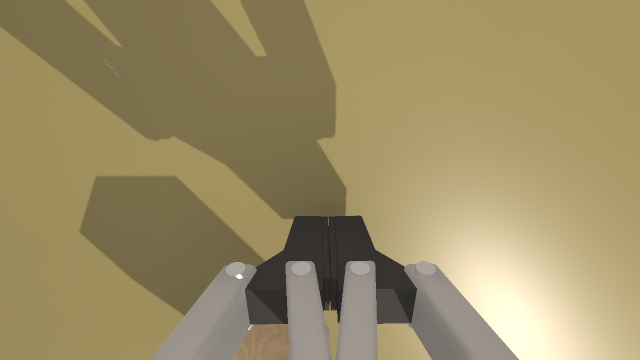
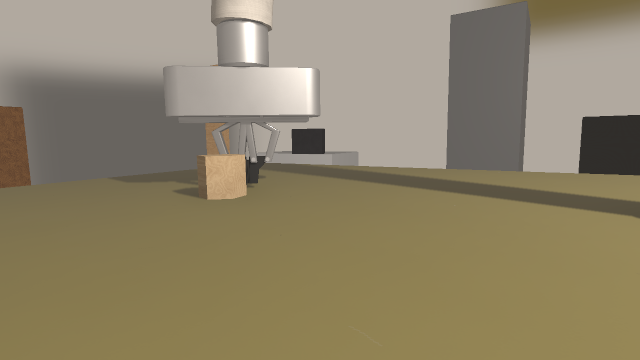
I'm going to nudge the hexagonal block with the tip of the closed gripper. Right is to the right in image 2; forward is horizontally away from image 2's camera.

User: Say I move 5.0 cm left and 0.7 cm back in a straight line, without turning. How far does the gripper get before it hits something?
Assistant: All the way
